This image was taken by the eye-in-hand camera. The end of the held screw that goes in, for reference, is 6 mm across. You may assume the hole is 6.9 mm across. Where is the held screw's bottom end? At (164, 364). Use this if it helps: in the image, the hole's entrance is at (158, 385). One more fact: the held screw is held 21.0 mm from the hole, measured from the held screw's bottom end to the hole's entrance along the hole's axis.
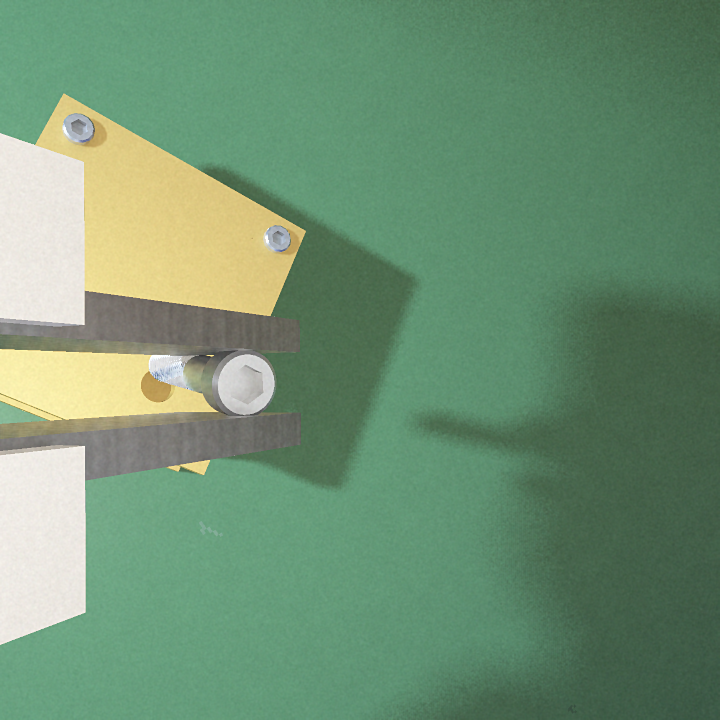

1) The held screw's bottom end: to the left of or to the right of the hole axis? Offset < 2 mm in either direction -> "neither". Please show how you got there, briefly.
Tip at (164, 364), hole at (158, 385)
Gap along the axis ≈ 21.0 mm
Pushed straight in, it lands at (142, 374)
Its miss has a component of 16.4 px to the left
Scale that way ≈ 5.05 px/mm
Offset = 16.4 / 5.05 = 3.2 mm
Answer: Left
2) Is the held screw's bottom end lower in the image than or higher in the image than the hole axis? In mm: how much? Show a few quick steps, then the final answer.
Tip at (164, 364), hole at (158, 385)
Gap along the axis ≈ 21.0 mm
Pushed straight in, it lands at (142, 374)
Its miss has a component of 10.0 px toward the top of the picture
Scale that way ≈ 4.93 px/mm
Offset = 10.0 / 4.93 = 2.0 mm
Answer: Higher, 2.0 mm
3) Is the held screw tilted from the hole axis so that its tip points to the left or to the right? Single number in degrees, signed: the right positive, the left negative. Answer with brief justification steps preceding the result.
Tip at (164, 364)
30 mm back along its center line: (226, 379)
If it were straight, that would be at (210, 344)
The difference has a component of 18.0 px to the right
At about 6.94 px/mm, that's 18.0 / 6.94 = 2.6 mm
Its rear end leans asin(2.6 / 30) = 5° that way, so its tip points to the left
Answer: -5
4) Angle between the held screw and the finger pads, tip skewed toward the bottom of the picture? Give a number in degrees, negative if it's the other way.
-6
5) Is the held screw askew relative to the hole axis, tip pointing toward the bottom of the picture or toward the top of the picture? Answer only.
Up
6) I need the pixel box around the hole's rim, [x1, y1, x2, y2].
[140, 368, 175, 402]
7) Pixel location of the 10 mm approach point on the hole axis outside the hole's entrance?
(169, 381)
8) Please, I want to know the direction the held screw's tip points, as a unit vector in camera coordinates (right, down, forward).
[-0.52, -0.07, 0.85]
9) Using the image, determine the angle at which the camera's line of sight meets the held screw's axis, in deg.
17°
